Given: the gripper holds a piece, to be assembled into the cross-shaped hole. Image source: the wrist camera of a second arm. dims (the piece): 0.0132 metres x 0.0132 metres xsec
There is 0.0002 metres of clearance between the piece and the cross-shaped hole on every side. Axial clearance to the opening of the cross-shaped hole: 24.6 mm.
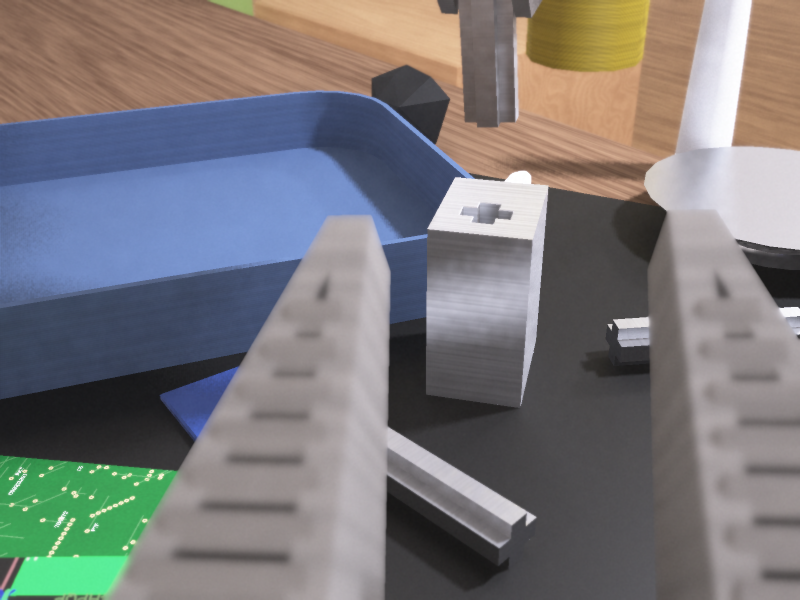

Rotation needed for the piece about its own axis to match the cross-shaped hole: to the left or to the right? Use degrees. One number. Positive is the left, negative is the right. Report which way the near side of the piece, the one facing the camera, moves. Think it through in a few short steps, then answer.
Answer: Across its leading end, its midline runs from (466, 119) to (517, 119)
Matched to the cross-shaped hole, that would run from (466, 119) to (517, 119)
So it's rolled about 0°
Answer: 0
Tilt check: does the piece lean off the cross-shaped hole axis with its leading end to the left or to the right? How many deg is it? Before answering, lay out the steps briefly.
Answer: Leading end at (491, 119)
20 mm back along its center line: (488, 41)
If it were straight, that would be at (495, 41)
The difference has a component of 6.5 px to the left
At about 4.04 px/mm, that's 6.5 / 4.04 = 1.6 mm
Its top leans asin(1.6 / 20) = 5° that way, so its leading end points to the right
Answer: 5° right
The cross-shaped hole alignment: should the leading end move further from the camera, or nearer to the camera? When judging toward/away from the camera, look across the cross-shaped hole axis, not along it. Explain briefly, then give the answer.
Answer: Leading end at (491, 119), cross-shaped hole at (486, 212)
Gap along the axis ≈ 24.6 mm
Pushed straight in, it lands at (487, 206)
Its miss has a component of 6.2 px further from the camera
Scale that way ≈ 1.49 px/mm
Offset = 6.2 / 1.49 = 4.2 mm
Answer: nearer
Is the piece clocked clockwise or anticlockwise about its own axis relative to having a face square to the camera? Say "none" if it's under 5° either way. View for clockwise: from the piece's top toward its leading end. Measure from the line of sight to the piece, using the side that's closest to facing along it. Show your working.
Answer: Across its leading end, its midline runs from (466, 119) to (517, 119)
Square to the camera, that would run from (466, 120) to (517, 117)
So it's rolled about 10° clockwise
Answer: clockwise
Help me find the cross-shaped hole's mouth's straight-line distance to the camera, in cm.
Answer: 24.2 cm
